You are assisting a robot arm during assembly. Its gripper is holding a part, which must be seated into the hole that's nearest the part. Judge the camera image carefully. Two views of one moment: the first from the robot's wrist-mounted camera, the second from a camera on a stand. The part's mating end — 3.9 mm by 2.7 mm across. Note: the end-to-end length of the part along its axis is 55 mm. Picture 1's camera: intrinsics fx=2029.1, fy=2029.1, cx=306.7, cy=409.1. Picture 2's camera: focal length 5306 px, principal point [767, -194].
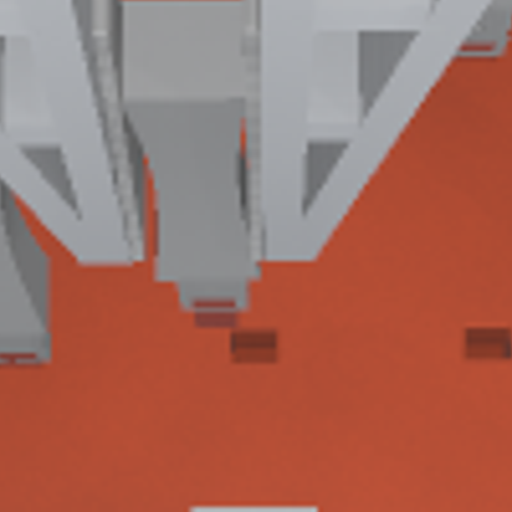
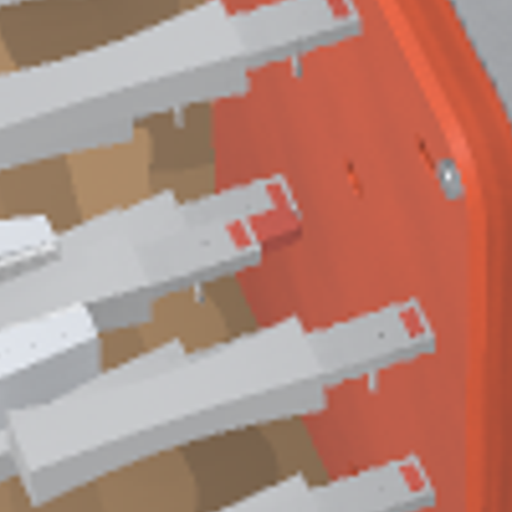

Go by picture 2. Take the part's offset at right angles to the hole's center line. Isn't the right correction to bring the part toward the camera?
No
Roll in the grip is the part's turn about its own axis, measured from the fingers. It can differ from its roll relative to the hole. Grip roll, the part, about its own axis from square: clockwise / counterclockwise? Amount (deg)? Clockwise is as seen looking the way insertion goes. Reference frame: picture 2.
Unclear from this view: probably between 8.0 degrees clockwise and 23.0 degrees counterclockwise. I'd look again from closer, or from another side.
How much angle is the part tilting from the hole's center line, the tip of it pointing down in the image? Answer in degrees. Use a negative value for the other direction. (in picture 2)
-0.5
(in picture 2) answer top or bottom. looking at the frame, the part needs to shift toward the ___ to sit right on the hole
top
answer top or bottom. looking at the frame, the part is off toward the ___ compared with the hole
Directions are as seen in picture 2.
bottom
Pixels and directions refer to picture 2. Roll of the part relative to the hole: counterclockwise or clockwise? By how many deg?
Hard to tell from this view: somewhere between 24.0 degrees clockwise and 7.0 degrees counterclockwise. I'd look again from closer, or from another side.
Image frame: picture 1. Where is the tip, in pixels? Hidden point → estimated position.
[217, 315]
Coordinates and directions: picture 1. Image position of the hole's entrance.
[254, 345]
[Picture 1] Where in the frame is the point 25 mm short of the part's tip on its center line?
[204, 214]
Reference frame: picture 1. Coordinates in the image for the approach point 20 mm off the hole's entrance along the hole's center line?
[252, 272]
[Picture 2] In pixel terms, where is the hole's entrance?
[353, 178]
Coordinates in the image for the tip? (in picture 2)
[296, 222]
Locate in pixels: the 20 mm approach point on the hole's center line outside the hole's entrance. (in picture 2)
[193, 230]
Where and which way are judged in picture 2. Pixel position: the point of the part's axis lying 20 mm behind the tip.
[135, 276]
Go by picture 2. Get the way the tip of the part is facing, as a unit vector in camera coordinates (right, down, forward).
[0.90, -0.29, 0.32]
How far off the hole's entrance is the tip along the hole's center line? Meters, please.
0.009 m
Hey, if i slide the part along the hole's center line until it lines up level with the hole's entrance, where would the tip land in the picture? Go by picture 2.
[364, 200]
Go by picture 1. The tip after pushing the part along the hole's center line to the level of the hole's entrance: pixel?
[219, 345]
